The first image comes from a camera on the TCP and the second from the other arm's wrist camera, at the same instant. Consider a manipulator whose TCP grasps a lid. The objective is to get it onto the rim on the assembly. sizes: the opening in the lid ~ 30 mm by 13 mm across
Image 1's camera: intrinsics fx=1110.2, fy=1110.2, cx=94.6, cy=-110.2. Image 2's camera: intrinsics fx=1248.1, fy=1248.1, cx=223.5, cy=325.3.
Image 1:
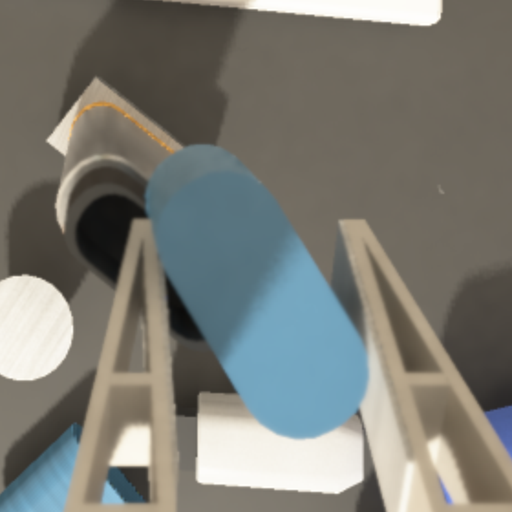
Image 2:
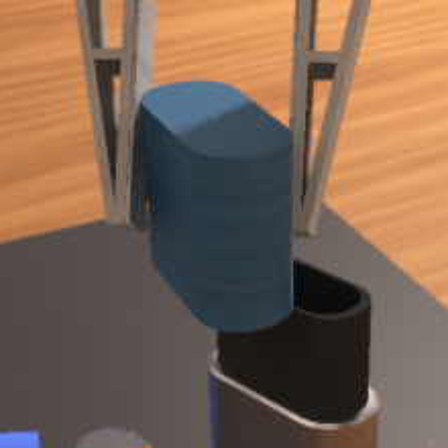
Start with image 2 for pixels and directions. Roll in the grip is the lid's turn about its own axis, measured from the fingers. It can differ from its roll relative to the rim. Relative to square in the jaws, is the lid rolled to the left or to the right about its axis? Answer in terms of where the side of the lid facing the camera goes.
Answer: Right
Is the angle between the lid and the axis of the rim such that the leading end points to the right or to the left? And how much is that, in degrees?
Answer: 0 degrees
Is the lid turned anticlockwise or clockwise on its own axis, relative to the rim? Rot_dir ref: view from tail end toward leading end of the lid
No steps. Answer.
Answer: Clockwise
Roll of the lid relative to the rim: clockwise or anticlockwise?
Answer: Clockwise
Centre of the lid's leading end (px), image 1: (232, 252)
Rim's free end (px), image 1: (155, 266)
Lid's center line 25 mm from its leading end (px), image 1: (258, 297)
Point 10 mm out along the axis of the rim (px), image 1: (159, 283)
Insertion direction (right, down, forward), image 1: [0.00, 0.11, 0.99]
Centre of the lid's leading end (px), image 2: (219, 282)
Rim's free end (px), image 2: (290, 280)
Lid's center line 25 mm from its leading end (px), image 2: (214, 135)
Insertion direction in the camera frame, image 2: [0.03, 0.86, 0.51]
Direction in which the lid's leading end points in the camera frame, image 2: [0.03, 0.86, 0.51]
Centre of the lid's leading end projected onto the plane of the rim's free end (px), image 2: (219, 283)
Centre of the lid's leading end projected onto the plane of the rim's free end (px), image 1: (232, 252)
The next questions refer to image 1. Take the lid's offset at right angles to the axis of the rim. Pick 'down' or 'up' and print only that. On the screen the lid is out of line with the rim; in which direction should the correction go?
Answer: down
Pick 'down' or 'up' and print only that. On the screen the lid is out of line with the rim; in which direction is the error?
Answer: up
